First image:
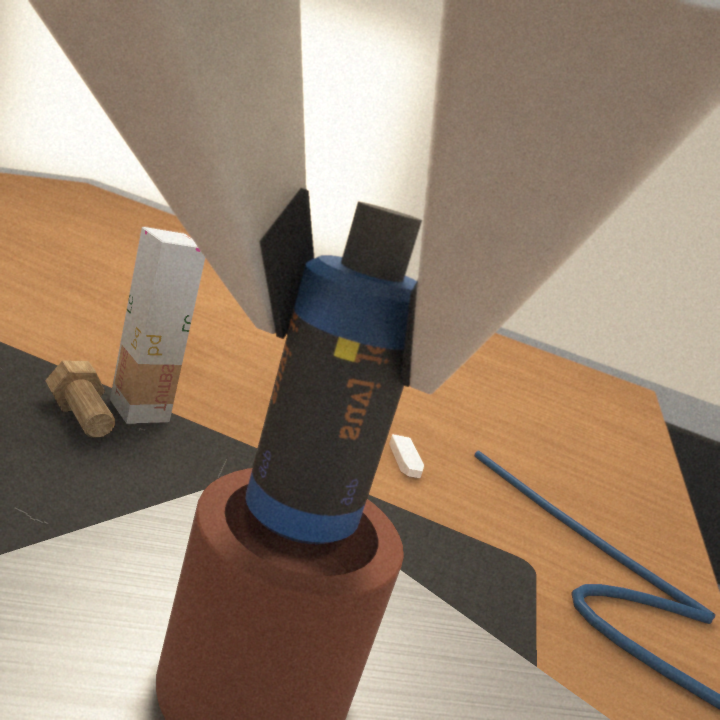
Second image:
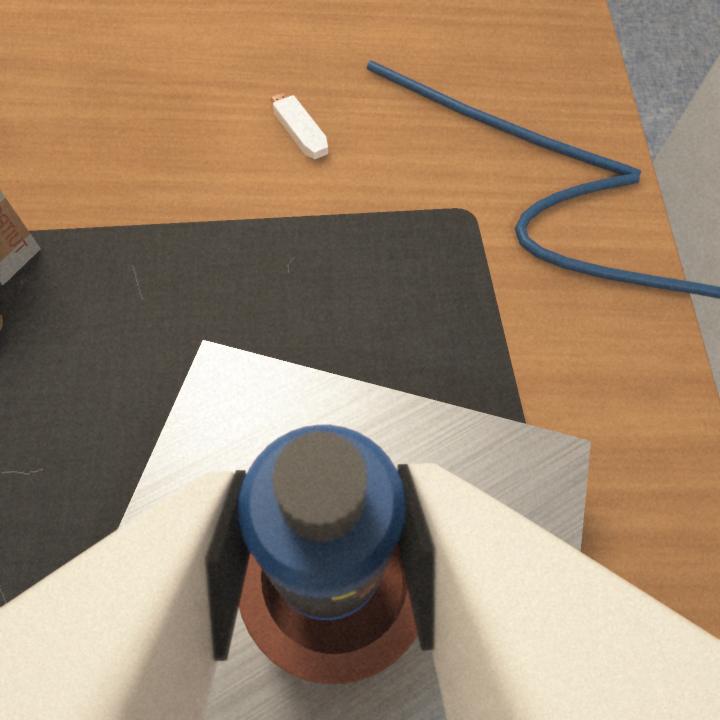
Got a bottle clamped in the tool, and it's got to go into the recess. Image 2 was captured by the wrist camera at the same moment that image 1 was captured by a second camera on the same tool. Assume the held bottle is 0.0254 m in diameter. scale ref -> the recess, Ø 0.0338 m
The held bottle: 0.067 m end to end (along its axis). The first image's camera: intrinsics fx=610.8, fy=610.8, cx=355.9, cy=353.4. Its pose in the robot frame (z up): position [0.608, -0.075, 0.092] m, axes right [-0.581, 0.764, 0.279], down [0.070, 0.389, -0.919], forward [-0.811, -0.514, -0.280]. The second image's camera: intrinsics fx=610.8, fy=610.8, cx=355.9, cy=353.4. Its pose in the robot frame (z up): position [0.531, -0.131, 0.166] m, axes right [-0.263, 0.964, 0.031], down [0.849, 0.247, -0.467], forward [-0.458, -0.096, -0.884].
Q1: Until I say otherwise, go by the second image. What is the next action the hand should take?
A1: It's lined up and straight, so slide it straight in.
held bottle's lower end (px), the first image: (301, 513)
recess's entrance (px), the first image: (303, 522)
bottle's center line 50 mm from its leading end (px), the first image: (364, 297)
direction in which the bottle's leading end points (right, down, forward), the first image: [-0.27, 0.92, 0.28]
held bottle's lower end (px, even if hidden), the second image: (327, 560)
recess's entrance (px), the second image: (335, 571)
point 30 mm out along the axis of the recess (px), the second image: (335, 547)
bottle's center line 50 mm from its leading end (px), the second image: (322, 507)
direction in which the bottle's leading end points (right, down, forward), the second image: [-0.03, 0.47, 0.88]
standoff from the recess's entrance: 0.2 mm
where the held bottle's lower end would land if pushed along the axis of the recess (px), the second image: (327, 560)
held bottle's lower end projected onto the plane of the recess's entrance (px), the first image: (300, 514)
